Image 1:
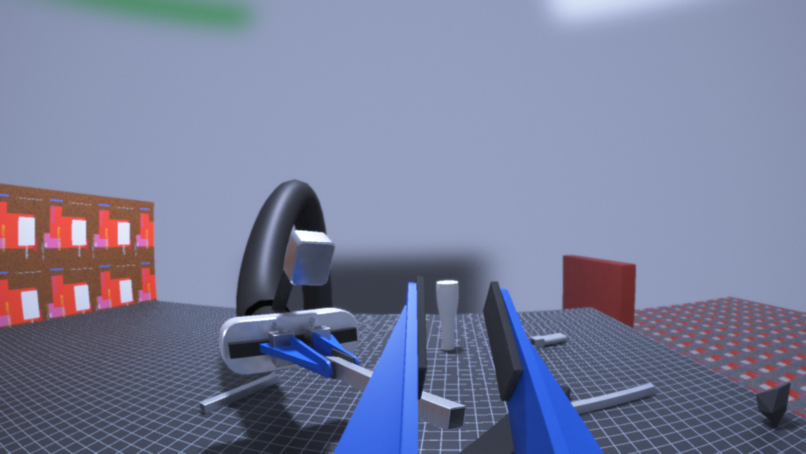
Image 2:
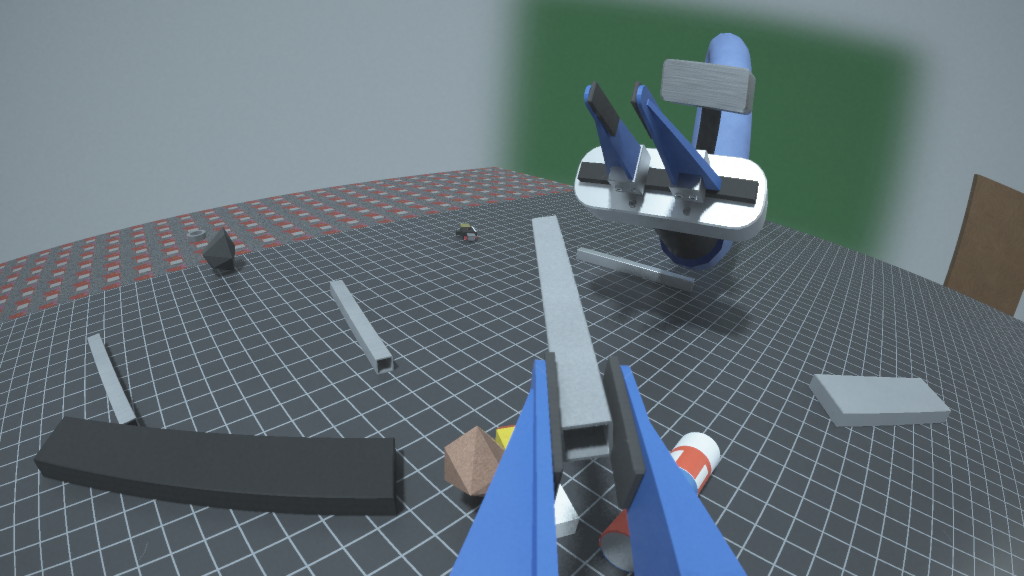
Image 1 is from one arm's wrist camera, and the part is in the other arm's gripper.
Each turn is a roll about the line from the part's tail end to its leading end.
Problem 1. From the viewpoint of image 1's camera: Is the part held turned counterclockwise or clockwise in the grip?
Clockwise
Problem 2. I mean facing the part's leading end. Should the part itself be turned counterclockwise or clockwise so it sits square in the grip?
Counterclockwise
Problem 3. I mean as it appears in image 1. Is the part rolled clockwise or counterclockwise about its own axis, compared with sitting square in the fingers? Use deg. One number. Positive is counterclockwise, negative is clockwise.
-13
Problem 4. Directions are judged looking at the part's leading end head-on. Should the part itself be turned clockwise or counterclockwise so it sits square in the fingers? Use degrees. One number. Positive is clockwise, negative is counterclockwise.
-13
